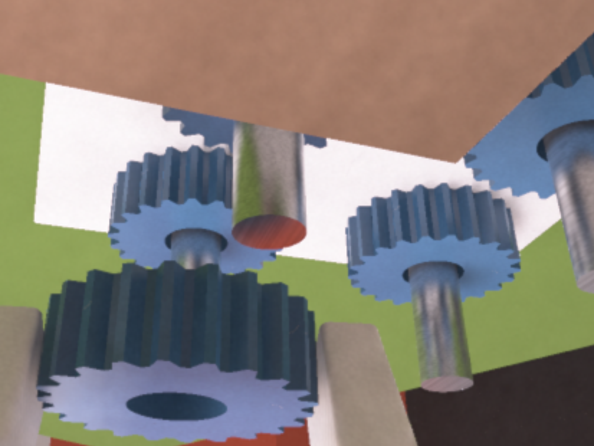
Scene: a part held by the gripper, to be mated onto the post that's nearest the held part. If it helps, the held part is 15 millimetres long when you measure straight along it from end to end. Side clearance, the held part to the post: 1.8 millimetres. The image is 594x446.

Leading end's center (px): x=181, y=318
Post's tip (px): x=269, y=232
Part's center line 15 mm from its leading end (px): x=176, y=405
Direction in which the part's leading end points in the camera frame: [0.03, -0.84, 0.53]

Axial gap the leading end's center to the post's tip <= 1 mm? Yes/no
No
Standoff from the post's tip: 12.5 mm
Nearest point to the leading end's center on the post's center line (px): x=269, y=300
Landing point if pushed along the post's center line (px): x=184, y=253

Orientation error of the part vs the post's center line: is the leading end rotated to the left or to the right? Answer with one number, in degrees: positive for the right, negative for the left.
0

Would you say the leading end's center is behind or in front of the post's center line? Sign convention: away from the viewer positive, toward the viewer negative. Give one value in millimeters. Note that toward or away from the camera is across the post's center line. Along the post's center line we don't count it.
8.8

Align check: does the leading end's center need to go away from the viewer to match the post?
No
